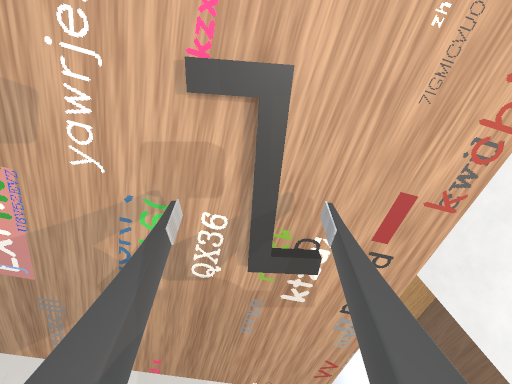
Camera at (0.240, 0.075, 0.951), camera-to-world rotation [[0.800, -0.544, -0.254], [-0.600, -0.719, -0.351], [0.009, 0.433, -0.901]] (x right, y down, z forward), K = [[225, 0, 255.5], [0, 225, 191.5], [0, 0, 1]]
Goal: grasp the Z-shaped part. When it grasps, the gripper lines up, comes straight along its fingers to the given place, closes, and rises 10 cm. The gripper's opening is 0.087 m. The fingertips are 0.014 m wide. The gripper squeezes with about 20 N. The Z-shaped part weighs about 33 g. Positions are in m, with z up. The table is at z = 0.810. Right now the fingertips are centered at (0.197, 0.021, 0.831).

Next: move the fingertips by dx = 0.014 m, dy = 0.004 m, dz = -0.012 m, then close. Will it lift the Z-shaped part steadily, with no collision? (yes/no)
yes

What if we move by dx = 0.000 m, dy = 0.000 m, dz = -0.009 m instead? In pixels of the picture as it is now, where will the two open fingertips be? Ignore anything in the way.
(185, 200) and (319, 201)

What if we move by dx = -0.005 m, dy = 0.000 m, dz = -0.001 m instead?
(175, 210) and (314, 212)

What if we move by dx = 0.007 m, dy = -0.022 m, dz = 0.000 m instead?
(213, 225) and (349, 226)

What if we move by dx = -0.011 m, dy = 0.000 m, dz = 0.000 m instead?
(168, 216) and (306, 218)
